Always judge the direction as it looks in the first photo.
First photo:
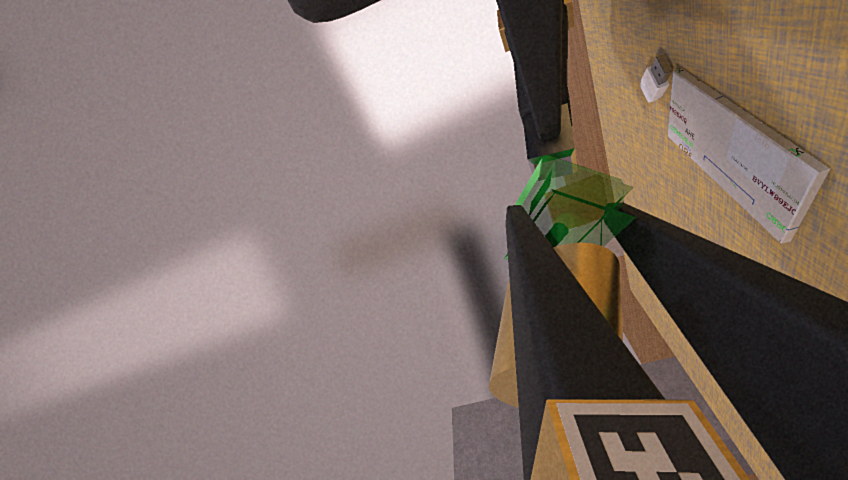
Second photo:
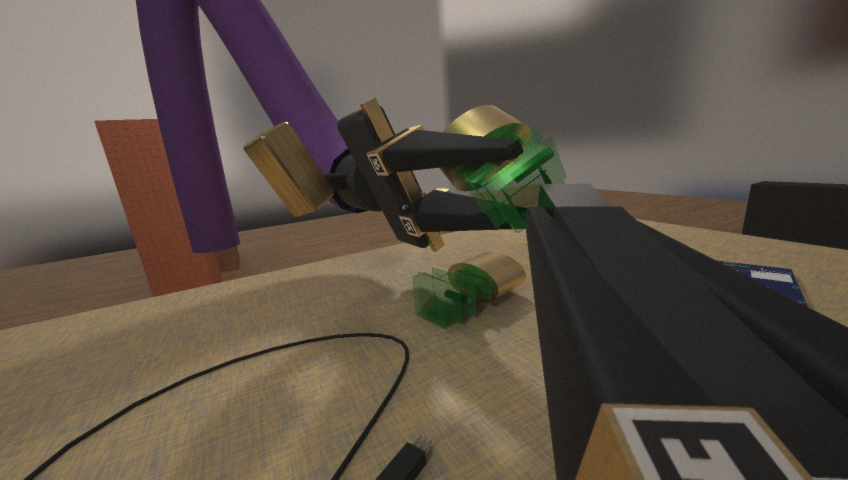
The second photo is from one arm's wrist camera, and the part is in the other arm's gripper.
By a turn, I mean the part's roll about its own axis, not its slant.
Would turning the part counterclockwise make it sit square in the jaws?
Yes
